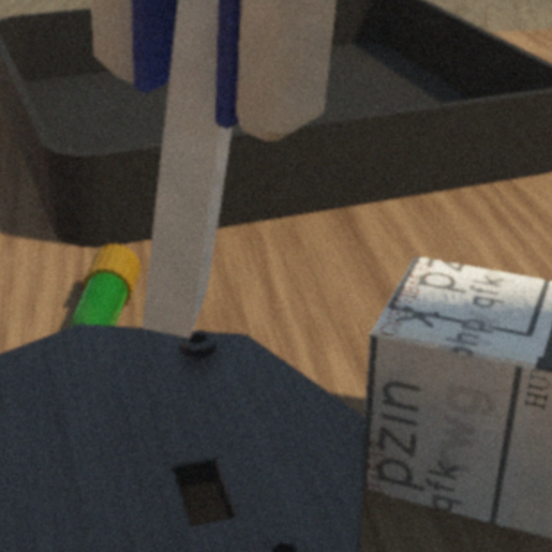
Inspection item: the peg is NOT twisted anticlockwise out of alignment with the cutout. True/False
True

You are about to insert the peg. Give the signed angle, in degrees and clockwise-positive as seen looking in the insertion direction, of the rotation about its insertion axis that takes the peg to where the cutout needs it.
-22.7°

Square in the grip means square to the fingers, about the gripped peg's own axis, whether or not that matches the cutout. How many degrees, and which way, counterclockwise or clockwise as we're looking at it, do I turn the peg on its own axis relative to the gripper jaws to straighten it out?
29.6 degrees clockwise

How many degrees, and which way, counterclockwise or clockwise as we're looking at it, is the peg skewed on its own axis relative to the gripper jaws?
29.6 degrees counterclockwise

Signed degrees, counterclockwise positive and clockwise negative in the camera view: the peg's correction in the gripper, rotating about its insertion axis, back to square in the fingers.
-29.6°

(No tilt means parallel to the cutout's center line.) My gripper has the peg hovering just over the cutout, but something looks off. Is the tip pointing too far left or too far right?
Too far left.

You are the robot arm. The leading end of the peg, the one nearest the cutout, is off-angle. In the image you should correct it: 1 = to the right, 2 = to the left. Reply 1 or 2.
1

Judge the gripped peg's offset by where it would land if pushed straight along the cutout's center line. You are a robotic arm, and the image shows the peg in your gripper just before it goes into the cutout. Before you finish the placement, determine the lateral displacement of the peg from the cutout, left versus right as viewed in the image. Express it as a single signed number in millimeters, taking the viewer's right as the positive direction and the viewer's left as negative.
-2 mm

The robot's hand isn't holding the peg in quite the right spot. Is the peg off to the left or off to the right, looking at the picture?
It's off to the left.
